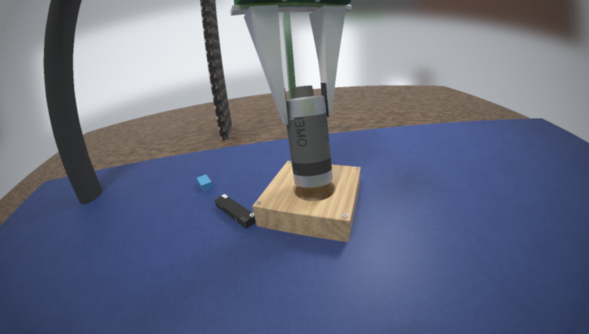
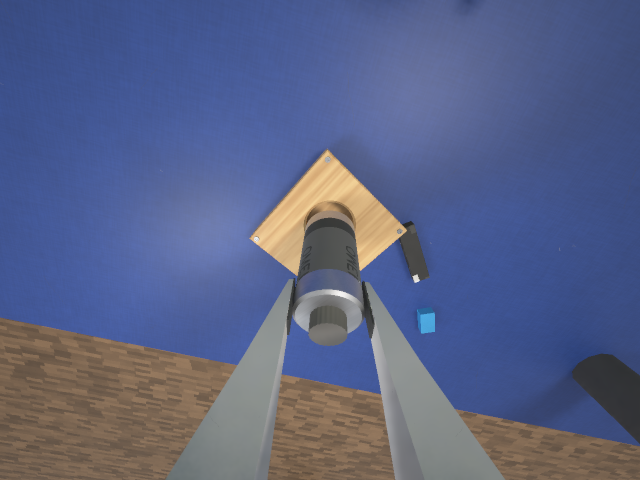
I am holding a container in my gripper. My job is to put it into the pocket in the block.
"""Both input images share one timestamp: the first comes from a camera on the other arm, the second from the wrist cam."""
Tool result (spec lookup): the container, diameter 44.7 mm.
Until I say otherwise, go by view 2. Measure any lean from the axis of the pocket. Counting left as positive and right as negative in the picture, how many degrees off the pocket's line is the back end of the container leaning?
3°

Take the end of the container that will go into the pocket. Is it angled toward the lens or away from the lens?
Toward the lens
